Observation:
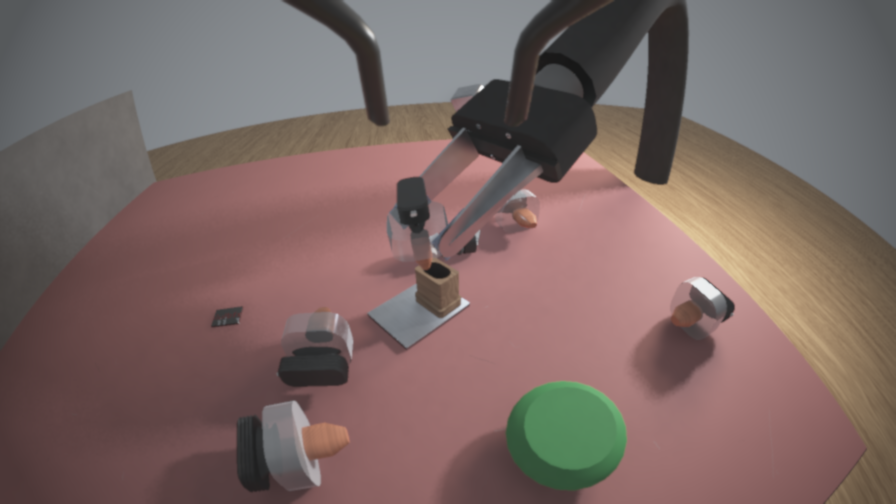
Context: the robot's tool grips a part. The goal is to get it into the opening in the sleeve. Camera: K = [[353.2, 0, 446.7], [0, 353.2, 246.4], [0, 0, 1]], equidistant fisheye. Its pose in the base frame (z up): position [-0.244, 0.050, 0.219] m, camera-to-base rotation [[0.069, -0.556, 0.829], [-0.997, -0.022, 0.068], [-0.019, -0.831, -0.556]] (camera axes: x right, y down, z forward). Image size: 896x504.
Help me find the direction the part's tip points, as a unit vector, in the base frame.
[0.06, -0.09, -0.99]
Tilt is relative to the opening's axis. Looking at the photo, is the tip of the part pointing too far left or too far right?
It's pointing too far right.
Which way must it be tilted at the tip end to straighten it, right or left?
left
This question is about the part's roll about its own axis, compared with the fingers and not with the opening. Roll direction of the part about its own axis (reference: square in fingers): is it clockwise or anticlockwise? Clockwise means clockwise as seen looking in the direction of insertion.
clockwise
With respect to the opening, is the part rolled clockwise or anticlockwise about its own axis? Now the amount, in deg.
clockwise, 37 degrees
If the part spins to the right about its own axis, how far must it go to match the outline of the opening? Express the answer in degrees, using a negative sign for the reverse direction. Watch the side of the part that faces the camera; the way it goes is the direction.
37
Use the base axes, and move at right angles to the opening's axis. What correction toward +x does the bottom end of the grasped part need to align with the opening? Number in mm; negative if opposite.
0.2
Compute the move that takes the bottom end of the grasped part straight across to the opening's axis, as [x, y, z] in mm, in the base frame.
[0.2, -9.2, 0.0]
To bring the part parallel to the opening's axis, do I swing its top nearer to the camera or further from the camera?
further
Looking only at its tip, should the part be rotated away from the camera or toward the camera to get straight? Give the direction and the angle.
Toward the camera, 3°
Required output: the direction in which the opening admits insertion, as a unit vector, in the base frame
[0.00, 0.00, -1.00]
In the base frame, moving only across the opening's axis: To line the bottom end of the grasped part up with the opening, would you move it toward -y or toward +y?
-y
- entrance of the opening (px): (436, 270)
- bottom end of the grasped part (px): (425, 265)
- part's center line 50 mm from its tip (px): (415, 214)
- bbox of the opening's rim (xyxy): [422, 262, 450, 279]
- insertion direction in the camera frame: [0.02, 0.83, 0.56]
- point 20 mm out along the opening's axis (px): (435, 250)
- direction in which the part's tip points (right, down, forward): [0.11, 0.79, 0.60]
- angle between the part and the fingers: 66 degrees
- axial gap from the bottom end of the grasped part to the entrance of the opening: 4.5 mm
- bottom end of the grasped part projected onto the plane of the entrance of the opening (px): (425, 270)
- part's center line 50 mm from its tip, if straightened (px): (421, 212)
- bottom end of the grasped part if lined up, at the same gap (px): (436, 266)
